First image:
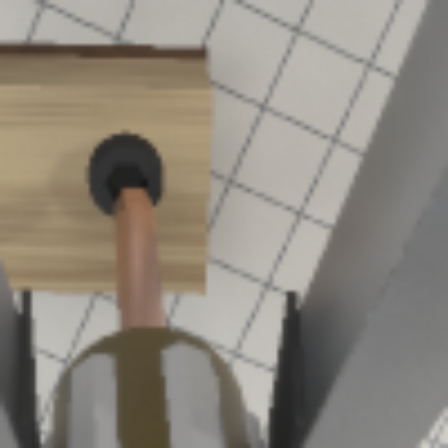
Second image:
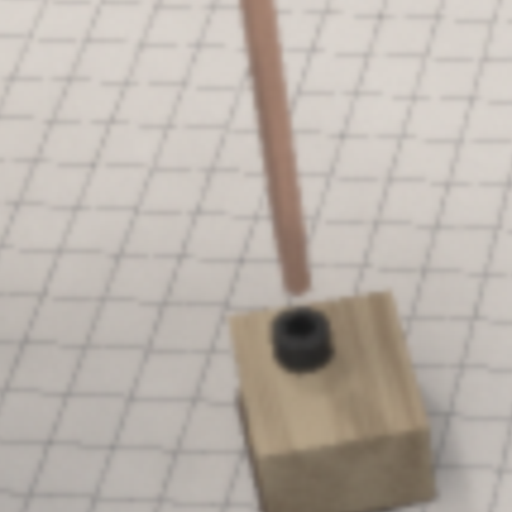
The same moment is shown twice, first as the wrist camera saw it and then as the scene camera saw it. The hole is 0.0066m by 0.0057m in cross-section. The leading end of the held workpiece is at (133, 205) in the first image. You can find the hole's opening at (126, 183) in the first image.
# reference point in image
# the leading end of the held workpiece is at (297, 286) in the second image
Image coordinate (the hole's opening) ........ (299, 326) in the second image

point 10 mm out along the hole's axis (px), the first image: (127, 202)
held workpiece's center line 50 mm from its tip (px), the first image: (142, 323)
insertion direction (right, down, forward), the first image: [-0.05, -0.51, 0.86]
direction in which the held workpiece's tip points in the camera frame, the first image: [-0.05, -0.51, 0.86]
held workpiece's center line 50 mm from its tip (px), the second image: (267, 74)
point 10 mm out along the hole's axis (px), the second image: (294, 288)
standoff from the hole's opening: 0.93 cm
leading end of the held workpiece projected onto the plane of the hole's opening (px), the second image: (302, 322)
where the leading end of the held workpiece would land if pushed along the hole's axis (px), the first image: (132, 187)
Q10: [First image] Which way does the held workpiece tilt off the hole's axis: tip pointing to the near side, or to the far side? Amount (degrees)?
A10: 0°
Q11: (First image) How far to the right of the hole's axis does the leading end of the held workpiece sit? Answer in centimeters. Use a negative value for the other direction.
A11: 0.08
